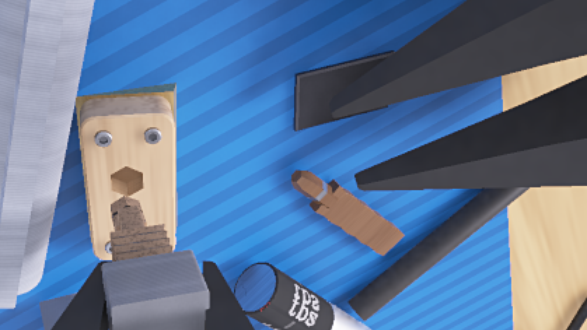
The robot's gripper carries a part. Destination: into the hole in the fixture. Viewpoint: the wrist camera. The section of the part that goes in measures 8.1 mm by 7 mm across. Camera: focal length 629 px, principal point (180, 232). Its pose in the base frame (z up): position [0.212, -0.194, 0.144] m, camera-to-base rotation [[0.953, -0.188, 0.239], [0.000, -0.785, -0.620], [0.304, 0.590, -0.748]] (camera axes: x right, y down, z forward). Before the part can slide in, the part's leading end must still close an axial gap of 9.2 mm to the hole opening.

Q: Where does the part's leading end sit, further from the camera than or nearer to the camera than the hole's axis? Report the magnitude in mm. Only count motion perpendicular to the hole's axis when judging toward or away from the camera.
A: 2 mm further
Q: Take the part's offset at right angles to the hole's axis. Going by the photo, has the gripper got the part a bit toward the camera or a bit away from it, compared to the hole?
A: A bit away from the camera, 2 mm.
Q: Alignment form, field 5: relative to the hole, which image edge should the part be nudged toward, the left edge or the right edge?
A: Right edge
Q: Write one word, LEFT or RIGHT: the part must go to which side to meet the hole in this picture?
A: RIGHT
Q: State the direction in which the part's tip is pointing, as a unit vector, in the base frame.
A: [0.07, 0.00, -1.00]
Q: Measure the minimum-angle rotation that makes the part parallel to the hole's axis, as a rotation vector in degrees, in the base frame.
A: [0, -7, 0]
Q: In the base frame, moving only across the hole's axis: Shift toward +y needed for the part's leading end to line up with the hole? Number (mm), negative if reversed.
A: 2
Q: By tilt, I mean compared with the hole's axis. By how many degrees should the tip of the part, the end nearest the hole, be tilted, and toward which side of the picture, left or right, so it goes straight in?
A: 7° to the right
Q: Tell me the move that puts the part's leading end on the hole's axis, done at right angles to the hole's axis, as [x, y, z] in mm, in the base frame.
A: [1.1, 1.7, 0.2]
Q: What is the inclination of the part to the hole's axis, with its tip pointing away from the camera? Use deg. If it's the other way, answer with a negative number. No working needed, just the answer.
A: 0
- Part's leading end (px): (125, 208)
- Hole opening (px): (127, 181)
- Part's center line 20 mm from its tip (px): (140, 260)
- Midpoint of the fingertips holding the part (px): (157, 268)
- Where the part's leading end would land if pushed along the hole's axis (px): (123, 187)
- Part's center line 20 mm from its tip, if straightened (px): (129, 261)
